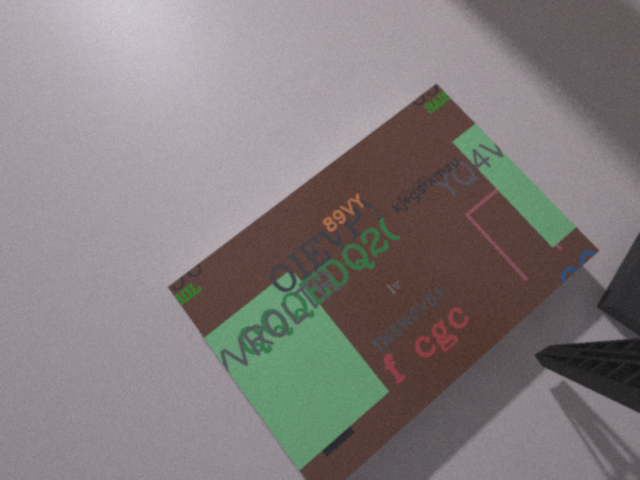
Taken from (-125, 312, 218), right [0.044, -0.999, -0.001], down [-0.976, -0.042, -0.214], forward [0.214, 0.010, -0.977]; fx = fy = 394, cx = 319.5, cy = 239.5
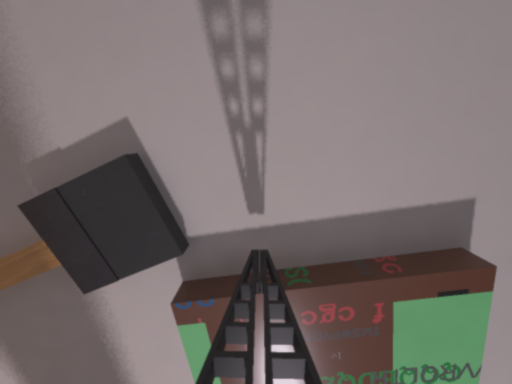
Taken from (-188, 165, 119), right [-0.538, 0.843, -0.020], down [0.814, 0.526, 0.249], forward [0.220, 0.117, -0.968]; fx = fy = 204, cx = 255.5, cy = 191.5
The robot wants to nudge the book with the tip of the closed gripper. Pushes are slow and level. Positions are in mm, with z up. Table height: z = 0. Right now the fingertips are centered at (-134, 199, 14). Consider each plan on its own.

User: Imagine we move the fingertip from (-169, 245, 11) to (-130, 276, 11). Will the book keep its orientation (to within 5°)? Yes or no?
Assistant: No

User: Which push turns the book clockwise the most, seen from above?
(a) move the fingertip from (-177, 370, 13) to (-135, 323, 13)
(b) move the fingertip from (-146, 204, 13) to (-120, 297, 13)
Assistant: (b)

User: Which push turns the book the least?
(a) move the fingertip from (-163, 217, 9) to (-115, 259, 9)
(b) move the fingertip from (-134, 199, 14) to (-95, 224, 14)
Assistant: (a)

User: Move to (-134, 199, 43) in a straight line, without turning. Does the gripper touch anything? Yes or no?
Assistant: No

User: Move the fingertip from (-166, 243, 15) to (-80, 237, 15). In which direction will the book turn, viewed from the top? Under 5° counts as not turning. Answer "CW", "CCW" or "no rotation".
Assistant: CCW
